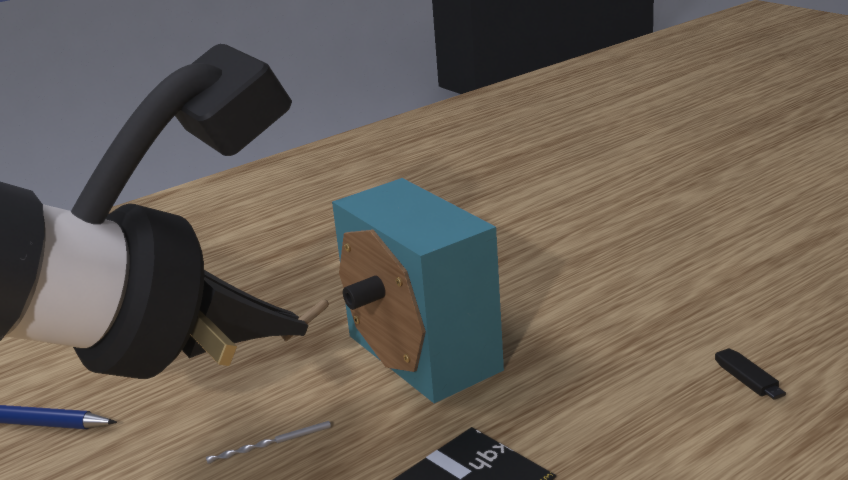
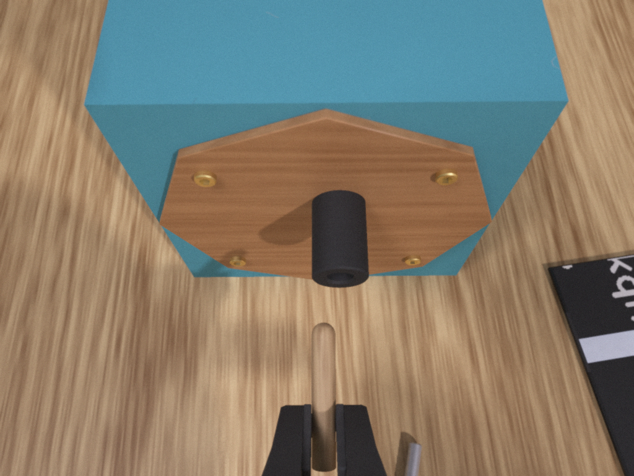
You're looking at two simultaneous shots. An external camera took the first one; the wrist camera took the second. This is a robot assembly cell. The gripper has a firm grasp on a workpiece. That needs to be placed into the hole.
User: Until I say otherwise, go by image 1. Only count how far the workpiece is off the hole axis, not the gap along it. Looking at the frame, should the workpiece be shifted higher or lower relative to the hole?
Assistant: Lower
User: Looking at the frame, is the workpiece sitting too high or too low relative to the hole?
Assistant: Too high
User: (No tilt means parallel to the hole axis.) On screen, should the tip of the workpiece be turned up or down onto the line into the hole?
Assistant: down
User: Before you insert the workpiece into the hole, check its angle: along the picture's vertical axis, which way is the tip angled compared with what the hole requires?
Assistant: Up
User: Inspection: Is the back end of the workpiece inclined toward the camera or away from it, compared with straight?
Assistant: The back end is inclined 12° away from the camera.
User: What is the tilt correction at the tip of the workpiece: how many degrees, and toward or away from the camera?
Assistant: 12° away from the camera
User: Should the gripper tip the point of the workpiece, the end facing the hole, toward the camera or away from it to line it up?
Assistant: Away from it
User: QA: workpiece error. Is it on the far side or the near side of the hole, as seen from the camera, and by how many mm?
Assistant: Far side, 2.7 mm
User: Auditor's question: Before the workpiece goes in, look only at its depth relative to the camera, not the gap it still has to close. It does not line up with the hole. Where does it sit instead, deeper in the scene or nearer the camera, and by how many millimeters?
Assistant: Deeper in the scene, 2.7 mm
